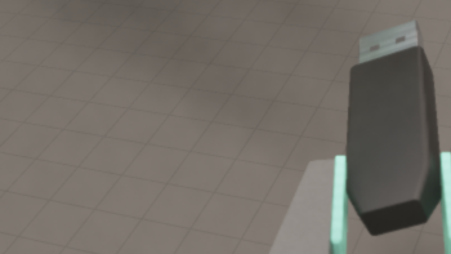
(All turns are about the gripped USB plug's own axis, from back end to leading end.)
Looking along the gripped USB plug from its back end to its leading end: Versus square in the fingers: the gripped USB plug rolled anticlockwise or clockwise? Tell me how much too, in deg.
Anticlockwise, 18°
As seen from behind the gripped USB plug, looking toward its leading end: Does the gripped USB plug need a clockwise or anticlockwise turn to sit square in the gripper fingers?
Clockwise
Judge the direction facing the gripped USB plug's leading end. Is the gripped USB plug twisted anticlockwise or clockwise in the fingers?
Clockwise
